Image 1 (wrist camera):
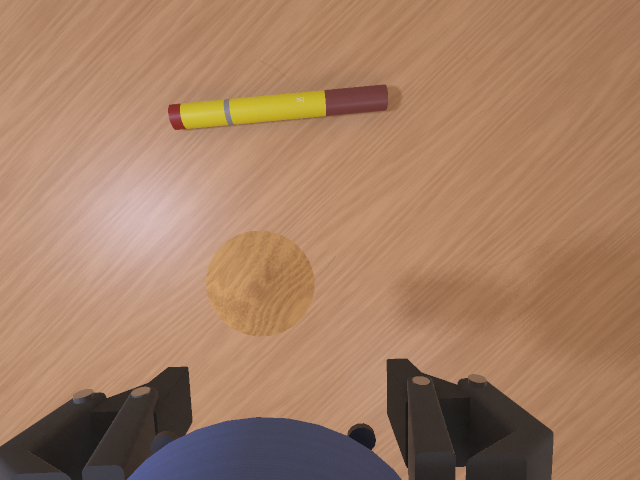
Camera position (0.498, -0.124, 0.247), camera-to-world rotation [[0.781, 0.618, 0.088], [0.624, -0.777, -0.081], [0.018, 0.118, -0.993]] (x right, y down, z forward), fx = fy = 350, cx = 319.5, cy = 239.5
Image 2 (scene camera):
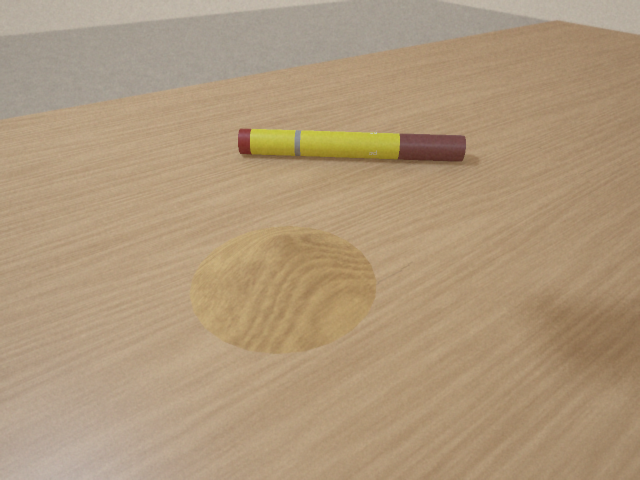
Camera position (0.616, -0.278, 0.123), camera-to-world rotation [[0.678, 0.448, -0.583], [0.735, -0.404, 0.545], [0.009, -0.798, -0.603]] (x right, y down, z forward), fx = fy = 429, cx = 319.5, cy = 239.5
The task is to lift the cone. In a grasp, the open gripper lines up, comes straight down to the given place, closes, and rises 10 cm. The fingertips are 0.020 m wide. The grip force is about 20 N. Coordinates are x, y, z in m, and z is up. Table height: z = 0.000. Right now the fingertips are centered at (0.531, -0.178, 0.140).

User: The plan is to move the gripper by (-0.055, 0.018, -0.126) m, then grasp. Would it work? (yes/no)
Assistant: no

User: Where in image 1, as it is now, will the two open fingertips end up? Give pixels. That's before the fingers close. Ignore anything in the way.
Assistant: (205, 222) and (301, 219)

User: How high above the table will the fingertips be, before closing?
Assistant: 0.014 m

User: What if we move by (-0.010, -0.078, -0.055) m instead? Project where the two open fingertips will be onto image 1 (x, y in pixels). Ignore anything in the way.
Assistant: (119, 438) and (248, 433)

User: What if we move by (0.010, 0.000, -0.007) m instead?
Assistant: (220, 400) and (404, 393)

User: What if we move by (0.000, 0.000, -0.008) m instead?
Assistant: (199, 382) and (382, 375)

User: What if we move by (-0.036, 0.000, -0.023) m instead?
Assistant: (135, 307) and (303, 301)
